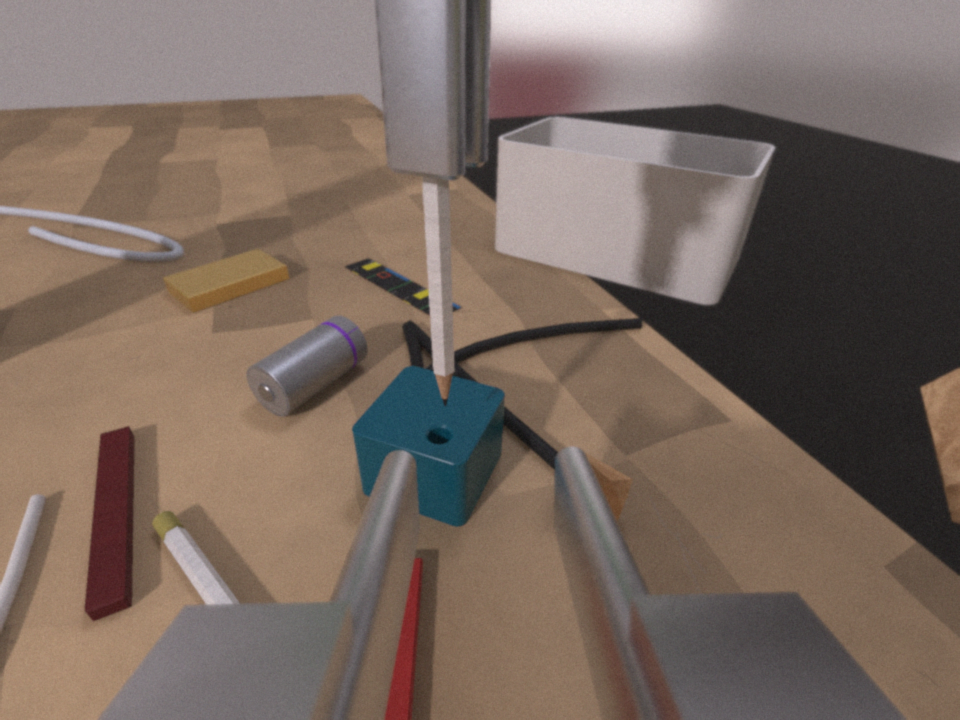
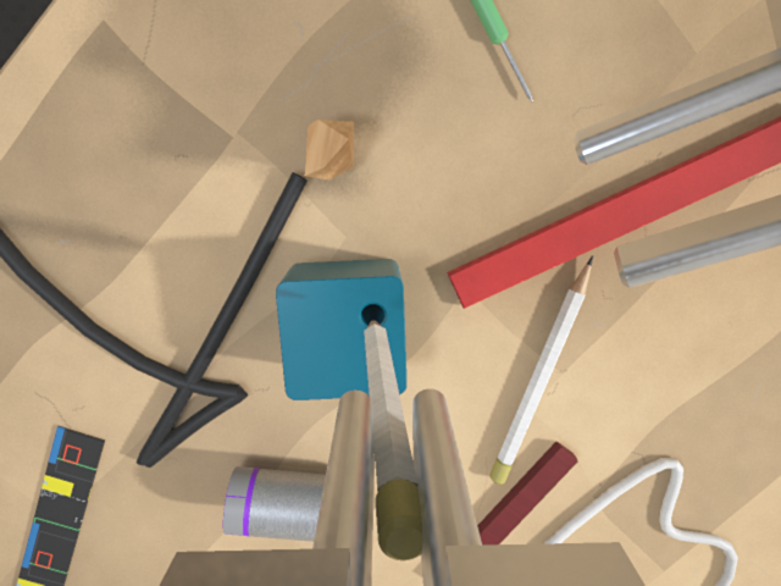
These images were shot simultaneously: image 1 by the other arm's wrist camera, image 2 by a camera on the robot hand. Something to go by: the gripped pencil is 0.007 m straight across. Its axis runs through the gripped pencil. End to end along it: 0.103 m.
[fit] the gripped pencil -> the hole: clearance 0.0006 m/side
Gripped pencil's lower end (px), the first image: [445, 405]
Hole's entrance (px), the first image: [439, 434]
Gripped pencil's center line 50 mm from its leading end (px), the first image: [439, 266]
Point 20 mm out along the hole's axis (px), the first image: [437, 388]
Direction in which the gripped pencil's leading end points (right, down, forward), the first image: [-0.01, 0.79, 0.61]
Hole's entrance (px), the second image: [372, 316]
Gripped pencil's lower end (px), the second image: [373, 320]
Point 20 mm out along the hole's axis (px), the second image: [373, 334]
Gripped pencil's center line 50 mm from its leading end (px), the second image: [382, 383]
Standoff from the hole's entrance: 13.8 mm
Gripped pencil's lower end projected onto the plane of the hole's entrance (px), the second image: [372, 308]
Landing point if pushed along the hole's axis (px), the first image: [446, 436]
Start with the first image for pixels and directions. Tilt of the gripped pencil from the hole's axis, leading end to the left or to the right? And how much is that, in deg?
Right, 1 degree
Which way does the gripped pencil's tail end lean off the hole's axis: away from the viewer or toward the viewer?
Toward
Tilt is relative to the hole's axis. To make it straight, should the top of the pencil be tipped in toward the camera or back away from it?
It should be tipped 2 degrees back away from the camera.
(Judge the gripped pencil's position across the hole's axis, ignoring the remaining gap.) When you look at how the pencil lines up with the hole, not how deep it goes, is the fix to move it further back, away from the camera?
Yes
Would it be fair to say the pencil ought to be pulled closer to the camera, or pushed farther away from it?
pushed
